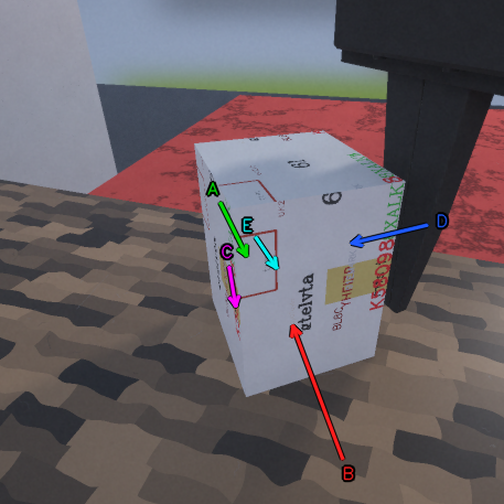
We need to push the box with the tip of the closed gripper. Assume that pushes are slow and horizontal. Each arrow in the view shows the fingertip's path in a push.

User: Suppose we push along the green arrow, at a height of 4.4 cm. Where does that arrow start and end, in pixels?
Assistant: From (220, 203) to (246, 255)

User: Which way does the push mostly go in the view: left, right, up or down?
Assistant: down

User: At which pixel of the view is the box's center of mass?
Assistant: (287, 253)

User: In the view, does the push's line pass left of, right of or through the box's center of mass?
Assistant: Left of it

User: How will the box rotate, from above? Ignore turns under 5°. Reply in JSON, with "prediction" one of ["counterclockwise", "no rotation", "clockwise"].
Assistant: {"prediction": "counterclockwise"}
